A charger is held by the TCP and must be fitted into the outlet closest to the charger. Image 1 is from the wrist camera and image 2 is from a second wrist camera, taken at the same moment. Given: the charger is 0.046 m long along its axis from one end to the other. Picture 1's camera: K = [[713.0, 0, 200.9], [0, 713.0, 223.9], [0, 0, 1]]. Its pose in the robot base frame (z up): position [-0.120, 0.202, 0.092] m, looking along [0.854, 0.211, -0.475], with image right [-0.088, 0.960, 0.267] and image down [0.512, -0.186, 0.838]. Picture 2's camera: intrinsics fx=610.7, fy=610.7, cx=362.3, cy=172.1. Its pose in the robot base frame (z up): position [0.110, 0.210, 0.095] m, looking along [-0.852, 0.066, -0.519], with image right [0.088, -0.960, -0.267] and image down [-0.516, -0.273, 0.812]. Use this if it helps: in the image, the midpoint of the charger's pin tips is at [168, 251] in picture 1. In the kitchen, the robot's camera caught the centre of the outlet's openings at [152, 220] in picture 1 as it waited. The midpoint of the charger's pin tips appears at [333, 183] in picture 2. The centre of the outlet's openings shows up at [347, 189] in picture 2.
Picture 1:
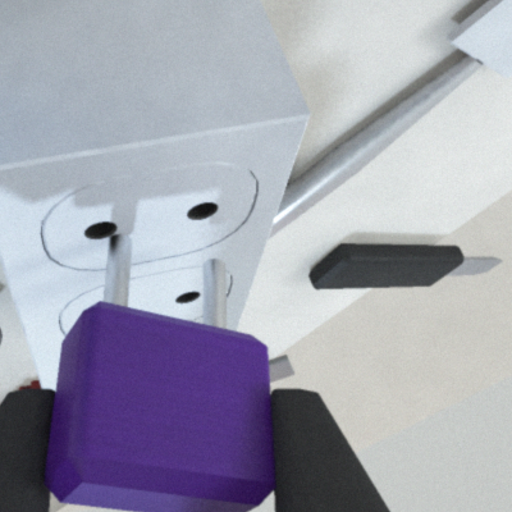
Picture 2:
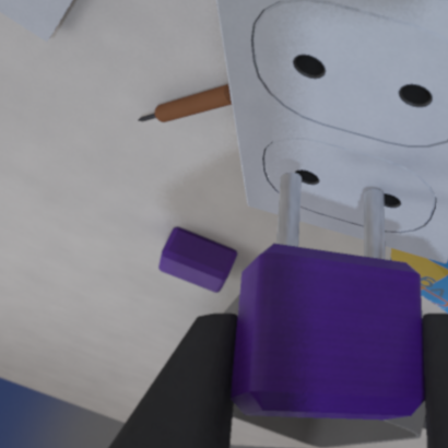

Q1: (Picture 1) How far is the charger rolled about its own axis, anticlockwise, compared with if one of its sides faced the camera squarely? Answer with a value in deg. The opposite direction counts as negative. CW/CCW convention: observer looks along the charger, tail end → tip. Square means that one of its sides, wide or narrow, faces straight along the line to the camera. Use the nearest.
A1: -22
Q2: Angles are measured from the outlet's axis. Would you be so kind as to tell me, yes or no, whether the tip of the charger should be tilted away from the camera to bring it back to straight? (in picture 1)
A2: No
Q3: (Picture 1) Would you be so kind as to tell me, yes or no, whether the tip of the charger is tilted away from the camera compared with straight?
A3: Yes
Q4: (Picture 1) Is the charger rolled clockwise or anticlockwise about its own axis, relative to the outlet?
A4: clockwise
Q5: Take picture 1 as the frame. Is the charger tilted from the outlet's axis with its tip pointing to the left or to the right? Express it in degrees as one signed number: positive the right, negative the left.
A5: 15
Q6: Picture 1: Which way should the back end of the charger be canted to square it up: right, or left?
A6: It should be canted right.
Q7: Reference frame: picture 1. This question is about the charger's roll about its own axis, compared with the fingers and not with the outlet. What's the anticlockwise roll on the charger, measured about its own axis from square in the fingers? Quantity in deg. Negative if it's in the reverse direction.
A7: -25
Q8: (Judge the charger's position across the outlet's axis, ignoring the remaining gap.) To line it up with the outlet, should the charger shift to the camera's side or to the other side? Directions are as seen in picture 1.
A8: the camera's side
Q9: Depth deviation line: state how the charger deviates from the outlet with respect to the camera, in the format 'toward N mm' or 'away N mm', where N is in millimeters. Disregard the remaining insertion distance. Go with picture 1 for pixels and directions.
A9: away 6.9 mm
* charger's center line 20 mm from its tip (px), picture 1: [165, 348]
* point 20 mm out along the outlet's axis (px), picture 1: [180, 320]
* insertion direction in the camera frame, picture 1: [-0.27, -0.84, 0.48]
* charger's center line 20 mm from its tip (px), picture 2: [331, 275]
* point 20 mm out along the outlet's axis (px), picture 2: [320, 268]
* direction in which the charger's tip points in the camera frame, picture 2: [0.00, -0.90, 0.44]
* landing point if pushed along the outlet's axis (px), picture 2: [338, 170]
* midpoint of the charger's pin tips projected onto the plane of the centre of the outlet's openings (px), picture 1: [164, 236]
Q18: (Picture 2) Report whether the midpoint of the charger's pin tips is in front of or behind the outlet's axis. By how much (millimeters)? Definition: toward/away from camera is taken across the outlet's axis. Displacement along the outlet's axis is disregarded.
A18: 6.2 mm in front
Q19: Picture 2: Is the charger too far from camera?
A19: No
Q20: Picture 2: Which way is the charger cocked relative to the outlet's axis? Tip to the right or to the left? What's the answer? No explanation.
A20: left
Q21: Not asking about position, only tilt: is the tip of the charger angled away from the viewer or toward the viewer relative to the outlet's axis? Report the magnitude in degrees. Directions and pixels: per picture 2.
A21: 4 degrees toward
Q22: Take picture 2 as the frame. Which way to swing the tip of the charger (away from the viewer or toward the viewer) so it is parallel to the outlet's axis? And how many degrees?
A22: 4 degrees away
